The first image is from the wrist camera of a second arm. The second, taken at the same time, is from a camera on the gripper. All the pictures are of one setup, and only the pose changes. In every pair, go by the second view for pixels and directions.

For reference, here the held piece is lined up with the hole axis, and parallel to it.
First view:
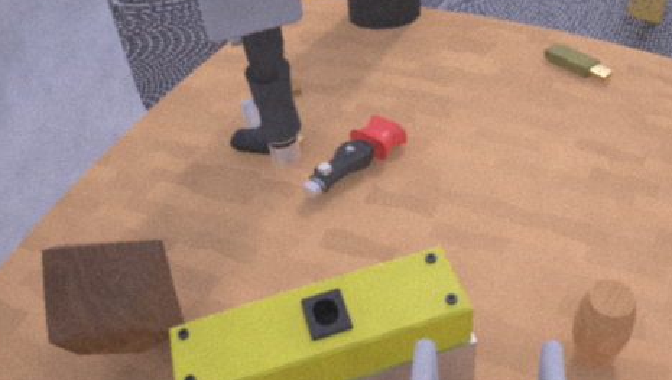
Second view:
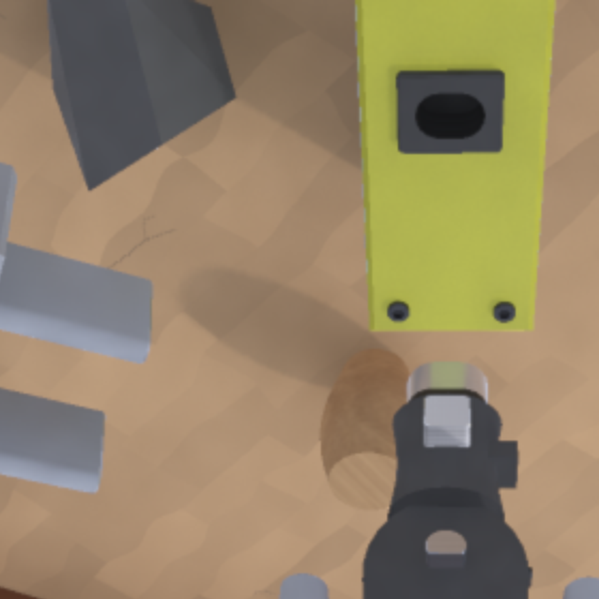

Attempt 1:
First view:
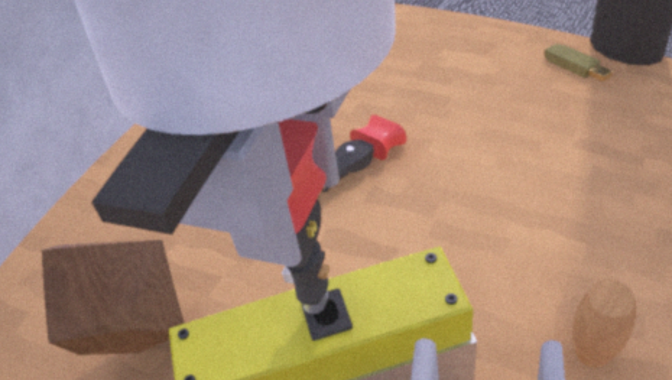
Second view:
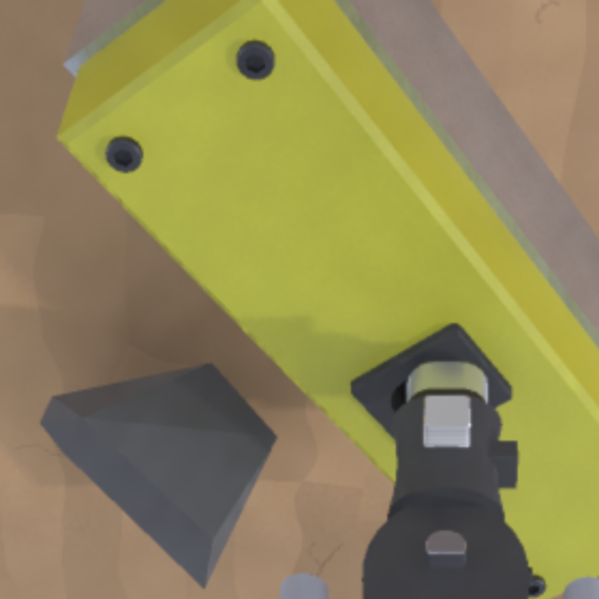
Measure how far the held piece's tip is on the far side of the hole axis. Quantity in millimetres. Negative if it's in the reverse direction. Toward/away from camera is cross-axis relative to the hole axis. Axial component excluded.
-3.6

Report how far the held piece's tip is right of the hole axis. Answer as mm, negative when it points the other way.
2.1

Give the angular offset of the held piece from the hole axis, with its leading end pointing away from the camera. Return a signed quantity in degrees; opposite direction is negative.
-2

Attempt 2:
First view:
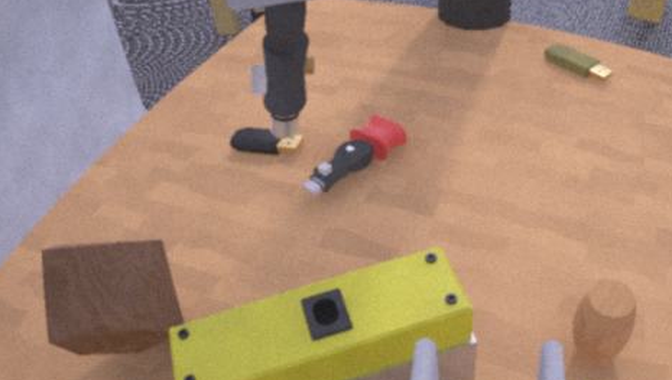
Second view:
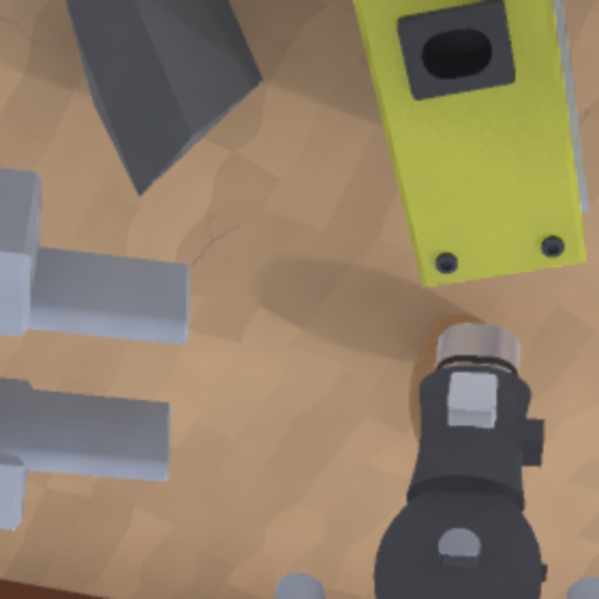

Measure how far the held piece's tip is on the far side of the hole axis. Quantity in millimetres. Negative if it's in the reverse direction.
1.0

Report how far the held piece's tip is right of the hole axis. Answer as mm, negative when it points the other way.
2.9

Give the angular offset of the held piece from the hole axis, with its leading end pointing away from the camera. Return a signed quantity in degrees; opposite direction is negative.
-10

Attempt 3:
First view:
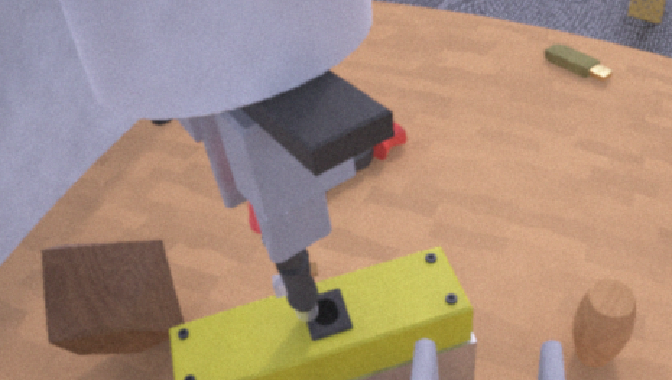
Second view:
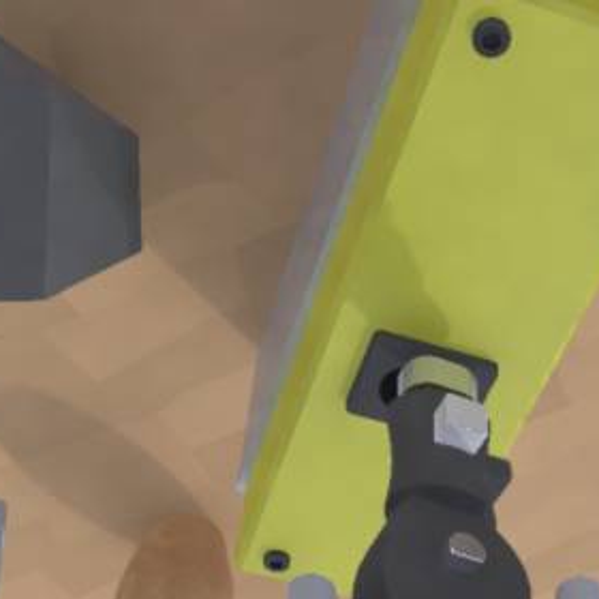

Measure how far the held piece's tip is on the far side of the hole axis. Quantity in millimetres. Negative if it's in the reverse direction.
-5.1

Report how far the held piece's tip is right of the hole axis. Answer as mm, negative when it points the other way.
2.1

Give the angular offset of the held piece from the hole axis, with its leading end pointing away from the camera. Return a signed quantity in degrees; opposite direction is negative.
0

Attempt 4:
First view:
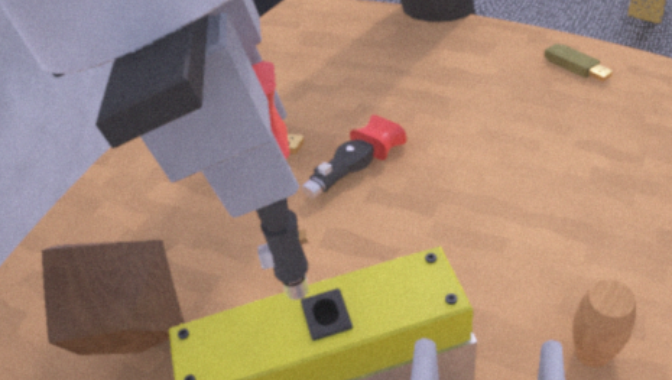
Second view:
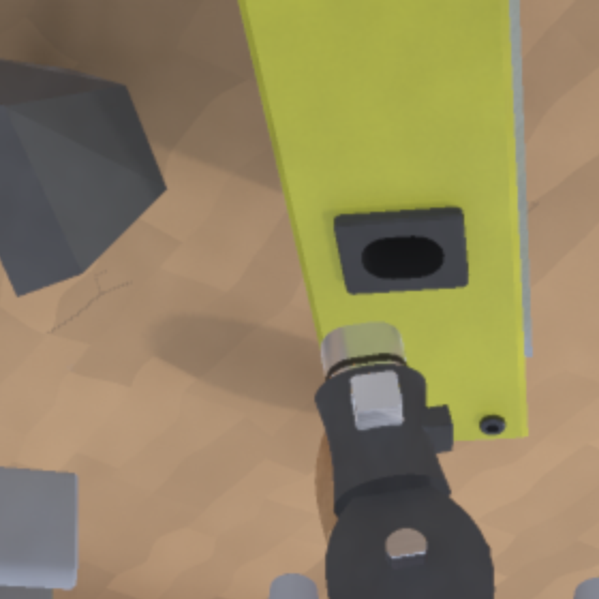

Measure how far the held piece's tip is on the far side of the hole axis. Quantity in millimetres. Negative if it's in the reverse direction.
-5.9

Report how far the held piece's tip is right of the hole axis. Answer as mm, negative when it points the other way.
-5.1

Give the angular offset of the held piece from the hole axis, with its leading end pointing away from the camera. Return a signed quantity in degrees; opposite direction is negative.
0
